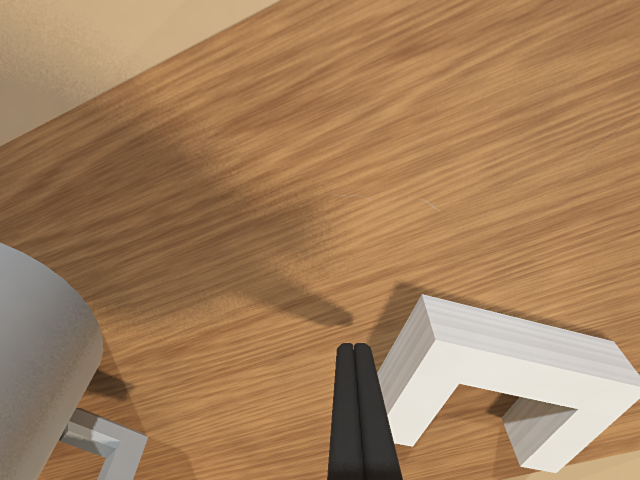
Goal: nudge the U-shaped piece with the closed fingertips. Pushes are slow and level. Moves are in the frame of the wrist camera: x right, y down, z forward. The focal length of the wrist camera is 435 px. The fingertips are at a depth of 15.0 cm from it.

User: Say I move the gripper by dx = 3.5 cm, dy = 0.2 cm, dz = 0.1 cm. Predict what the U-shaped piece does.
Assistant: It slides, and turns clockwise by about 10° (seen from above).
